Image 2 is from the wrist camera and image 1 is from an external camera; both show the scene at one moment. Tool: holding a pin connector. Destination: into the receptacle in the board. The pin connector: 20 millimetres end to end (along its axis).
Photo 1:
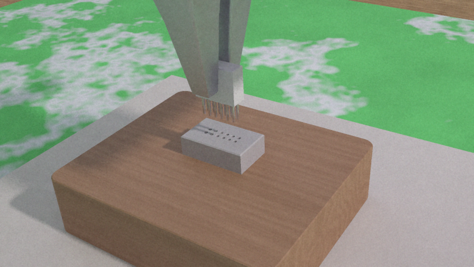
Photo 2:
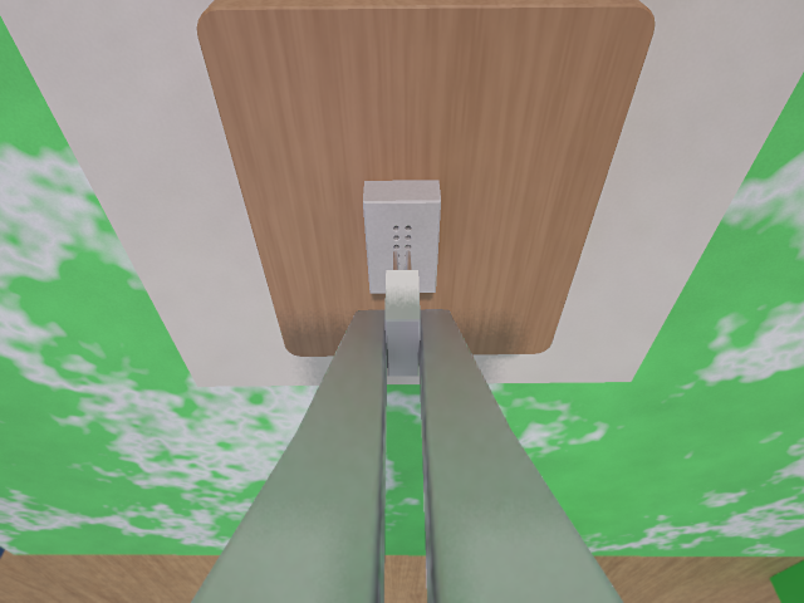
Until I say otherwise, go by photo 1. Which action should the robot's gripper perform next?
It's lined up and straight, so slide it straight in.
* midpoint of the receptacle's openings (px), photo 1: (222, 135)
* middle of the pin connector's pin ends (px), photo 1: (220, 116)
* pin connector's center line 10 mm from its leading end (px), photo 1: (219, 90)
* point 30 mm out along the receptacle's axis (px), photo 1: (216, 58)
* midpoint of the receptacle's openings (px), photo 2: (402, 251)
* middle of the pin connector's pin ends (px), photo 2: (402, 276)
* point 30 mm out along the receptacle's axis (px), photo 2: (403, 358)
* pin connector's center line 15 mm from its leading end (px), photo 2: (402, 329)
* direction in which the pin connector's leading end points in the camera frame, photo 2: [-0.01, -0.72, 0.69]
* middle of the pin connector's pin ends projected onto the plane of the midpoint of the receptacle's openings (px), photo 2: (402, 252)
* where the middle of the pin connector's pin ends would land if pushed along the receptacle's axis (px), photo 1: (222, 134)
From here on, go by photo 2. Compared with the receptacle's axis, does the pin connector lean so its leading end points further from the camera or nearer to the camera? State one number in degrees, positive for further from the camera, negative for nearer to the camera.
0
